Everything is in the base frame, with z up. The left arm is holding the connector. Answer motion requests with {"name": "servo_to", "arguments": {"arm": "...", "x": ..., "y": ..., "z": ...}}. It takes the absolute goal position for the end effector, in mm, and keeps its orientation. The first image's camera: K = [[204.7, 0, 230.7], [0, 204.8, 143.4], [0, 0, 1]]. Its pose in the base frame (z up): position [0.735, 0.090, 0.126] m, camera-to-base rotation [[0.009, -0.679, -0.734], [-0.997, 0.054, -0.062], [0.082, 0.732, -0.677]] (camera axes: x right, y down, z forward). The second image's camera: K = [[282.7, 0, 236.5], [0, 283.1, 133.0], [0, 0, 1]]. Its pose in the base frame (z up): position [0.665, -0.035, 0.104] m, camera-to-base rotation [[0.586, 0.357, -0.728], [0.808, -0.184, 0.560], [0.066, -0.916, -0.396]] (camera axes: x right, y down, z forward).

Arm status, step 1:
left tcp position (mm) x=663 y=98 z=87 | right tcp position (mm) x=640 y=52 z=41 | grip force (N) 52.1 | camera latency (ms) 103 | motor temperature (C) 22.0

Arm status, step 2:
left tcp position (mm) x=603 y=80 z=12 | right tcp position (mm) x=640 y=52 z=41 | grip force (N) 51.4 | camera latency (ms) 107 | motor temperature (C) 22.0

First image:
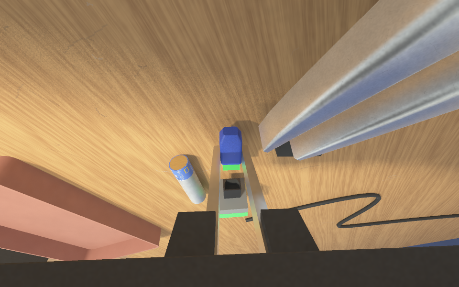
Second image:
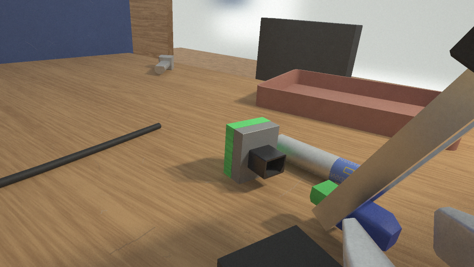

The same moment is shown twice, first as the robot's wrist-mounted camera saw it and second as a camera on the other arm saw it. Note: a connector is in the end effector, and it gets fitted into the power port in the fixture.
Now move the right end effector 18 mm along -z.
{"name": "servo_to", "arguments": {"arm": "right", "x": 640, "y": 52, "z": 23}}

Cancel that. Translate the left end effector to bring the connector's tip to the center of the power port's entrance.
{"name": "servo_to", "arguments": {"arm": "left", "x": 571, "y": 79, "z": 11}}
